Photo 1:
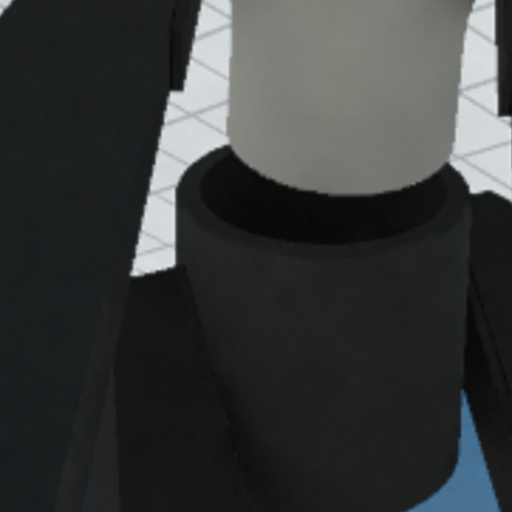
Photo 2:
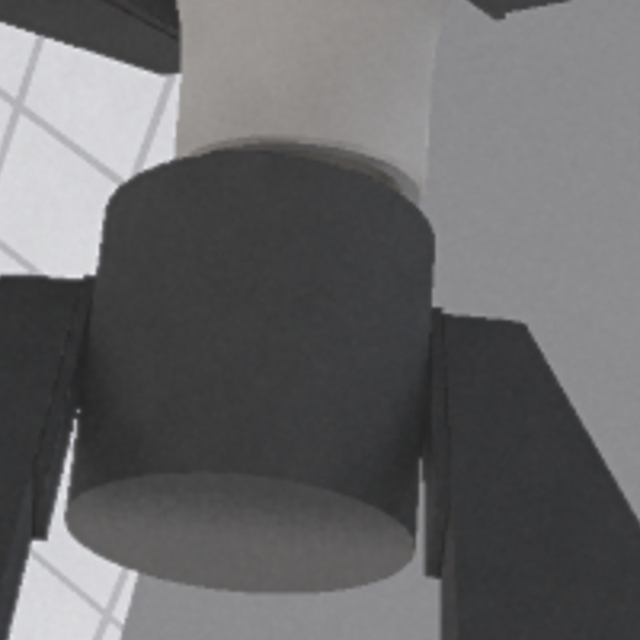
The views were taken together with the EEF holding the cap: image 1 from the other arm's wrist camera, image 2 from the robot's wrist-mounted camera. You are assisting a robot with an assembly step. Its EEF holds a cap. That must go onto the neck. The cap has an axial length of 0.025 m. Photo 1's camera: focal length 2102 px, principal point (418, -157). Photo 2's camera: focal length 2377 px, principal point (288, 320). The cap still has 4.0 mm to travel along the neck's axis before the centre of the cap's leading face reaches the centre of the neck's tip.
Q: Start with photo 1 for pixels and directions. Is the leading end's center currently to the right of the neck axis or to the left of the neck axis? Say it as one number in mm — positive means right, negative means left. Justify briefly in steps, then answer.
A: Leading end at (324, 187), neck at (340, 136)
Gap along the axis ≈ 4.0 mm
Pushed straight on, it lands at (326, 147)
Its miss has a component of 12.9 px left
Scale that way ≈ 11.45 px/mm
Offset = 12.9 / 11.45 = 1.1 mm
So: -1.1
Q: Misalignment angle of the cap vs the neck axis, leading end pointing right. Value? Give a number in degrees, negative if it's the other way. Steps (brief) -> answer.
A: Leading end at (324, 187)
20 mm back along its center line: (318, 391)
If it were straight, that would be at (311, 377)
The difference has a component of 8.8 px right
At about 11.03 px/mm, that's 8.8 / 11.03 = 0.8 mm
Its back end leans asin(0.8 / 20) = 2° that way, so its leading end points left
So: -2
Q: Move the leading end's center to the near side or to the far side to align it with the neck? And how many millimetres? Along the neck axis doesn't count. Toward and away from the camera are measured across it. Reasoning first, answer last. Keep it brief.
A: Photo 1: leading end at (324, 187), neck at (340, 136)
Photo 2: leading end at (269, 230), neck at (298, 189)
Let g be the gap along the axis, d the offset away from photo 1's camera, and s the offset to the right in photo 1
s ≈ -1.1 mm
In photo 1 it looks 4.5 mm out along the axis: 0.87 g - 0.5 d = 4.5
In photo 2 it looks 3.3 mm out along the axis: 0.93 g + 0.31 d - 0.19 s = 3.3
Solving: g = 4.0 mm, d = -2.0 mm
So: Far side, 2.0 mm
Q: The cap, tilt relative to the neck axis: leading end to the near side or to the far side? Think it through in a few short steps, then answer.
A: Leading end at (324, 187)
20 mm back along its center line: (318, 391)
If it were straight, that would be at (311, 377)
The difference has a component of 14.8 px to the near side
At about 6.82 px/mm, that's 14.8 / 6.82 = 2.2 mm
Its back end leans asin(2.2 / 20) = 6° that way, so its leading end points to the far side
So: Far side
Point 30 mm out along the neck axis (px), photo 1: (320, 418)
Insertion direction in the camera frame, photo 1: [0.08, -0.92, -0.37]
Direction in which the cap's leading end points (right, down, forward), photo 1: [0.04, -0.96, -0.27]
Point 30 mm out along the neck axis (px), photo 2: (272, 562)
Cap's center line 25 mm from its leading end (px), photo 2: (239, 533)
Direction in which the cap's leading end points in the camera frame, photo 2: [0.08, -0.91, 0.42]
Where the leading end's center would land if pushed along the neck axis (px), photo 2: (273, 182)
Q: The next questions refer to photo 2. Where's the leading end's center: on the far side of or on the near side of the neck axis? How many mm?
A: Near side, 1.1 mm
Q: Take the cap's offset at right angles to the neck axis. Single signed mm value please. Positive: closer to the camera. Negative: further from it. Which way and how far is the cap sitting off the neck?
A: 1.1
